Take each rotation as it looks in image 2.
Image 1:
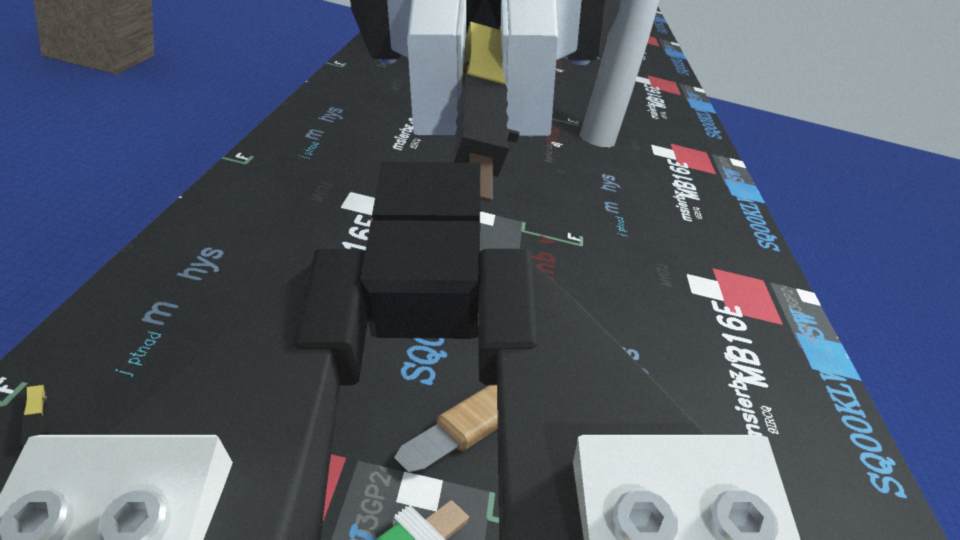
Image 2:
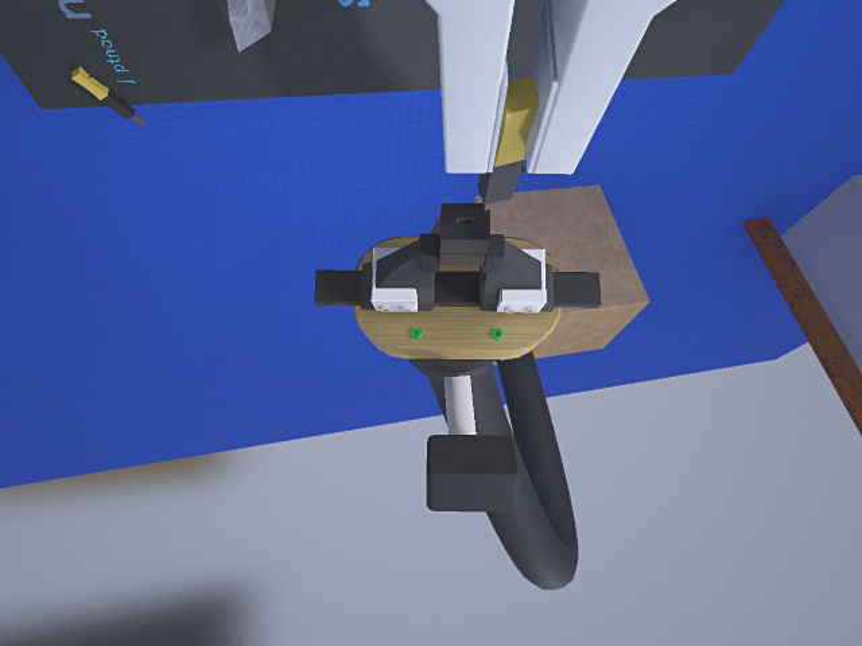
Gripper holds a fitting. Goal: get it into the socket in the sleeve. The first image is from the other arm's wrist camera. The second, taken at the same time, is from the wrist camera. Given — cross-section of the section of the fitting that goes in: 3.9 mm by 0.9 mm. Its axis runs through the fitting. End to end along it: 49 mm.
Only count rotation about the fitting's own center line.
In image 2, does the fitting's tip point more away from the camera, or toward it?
away

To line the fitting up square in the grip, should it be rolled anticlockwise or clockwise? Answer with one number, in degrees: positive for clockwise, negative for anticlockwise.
16

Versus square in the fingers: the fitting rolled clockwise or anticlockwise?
anticlockwise

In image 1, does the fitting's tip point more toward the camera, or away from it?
toward
